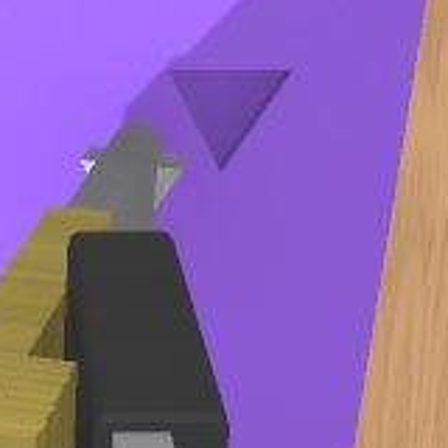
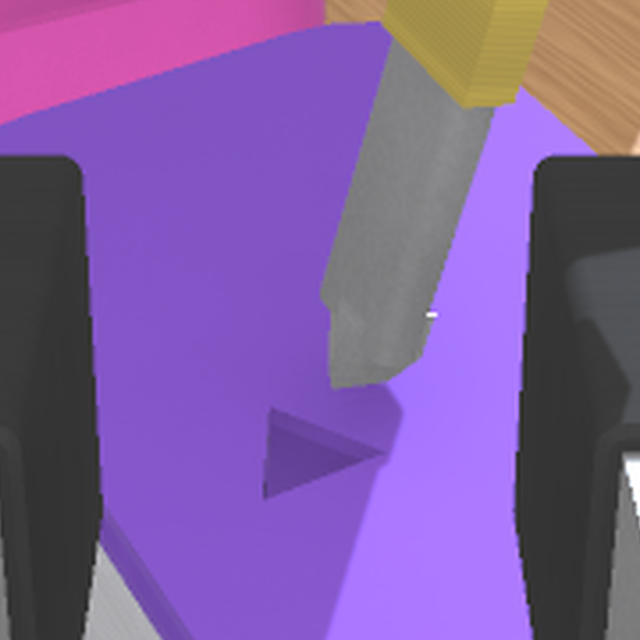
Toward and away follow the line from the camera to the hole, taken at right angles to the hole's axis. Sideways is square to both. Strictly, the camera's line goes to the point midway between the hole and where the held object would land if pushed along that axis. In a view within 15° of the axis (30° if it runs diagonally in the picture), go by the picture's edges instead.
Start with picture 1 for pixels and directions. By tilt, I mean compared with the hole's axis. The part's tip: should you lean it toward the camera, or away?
toward
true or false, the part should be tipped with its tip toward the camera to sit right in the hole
true
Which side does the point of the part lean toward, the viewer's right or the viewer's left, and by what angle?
The viewer's right, 13°
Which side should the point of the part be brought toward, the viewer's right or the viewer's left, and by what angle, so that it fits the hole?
The viewer's left, 13°
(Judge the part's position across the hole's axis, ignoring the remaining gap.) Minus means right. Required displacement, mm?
-12 mm
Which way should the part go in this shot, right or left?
It should go right.
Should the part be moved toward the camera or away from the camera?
toward the camera
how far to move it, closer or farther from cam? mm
closer, 3 mm
